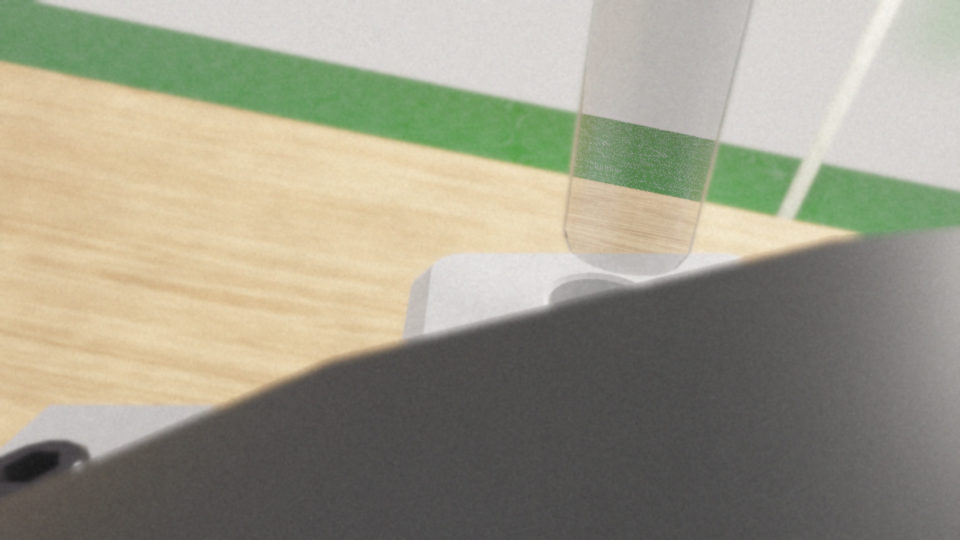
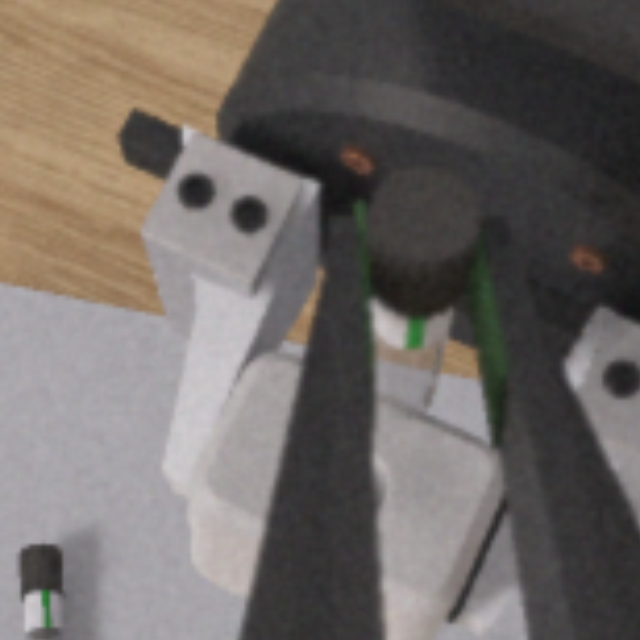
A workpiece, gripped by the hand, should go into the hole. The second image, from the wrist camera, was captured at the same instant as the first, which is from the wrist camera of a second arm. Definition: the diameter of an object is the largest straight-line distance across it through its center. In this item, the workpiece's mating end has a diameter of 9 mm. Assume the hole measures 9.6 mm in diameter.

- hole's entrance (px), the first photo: (599, 300)
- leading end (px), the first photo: (623, 248)
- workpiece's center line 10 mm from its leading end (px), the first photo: (651, 106)
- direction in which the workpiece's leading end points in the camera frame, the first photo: [-0.06, 0.88, 0.48]
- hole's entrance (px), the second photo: (351, 483)
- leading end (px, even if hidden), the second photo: (400, 389)
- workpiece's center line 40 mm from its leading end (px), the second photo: (422, 234)
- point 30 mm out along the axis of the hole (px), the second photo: (374, 396)
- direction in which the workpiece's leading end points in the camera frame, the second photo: [0.00, 0.46, 0.89]
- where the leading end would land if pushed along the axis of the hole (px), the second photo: (390, 420)
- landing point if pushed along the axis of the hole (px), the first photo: (607, 369)
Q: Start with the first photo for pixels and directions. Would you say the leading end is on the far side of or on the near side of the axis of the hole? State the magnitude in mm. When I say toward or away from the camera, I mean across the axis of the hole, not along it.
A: near side, 10 mm
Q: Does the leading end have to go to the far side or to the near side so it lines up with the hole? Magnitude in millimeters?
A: far side, 10 mm
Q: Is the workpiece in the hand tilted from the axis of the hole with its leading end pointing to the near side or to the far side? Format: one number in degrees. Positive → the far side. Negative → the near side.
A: -2
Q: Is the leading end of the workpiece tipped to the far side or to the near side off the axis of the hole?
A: near side
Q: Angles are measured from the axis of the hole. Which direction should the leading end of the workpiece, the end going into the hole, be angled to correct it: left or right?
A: right
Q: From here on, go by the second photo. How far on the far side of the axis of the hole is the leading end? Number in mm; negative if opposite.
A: 10
